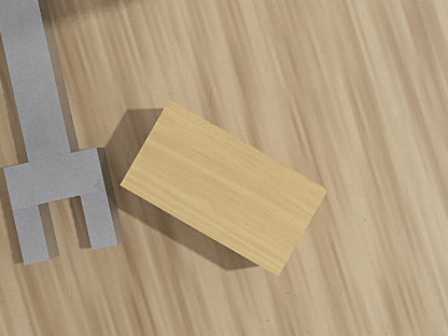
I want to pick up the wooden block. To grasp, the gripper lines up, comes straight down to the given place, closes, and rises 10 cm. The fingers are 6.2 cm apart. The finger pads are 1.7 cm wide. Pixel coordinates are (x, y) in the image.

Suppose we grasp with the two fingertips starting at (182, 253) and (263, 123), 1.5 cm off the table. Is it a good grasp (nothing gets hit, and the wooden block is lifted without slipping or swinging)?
Yes.
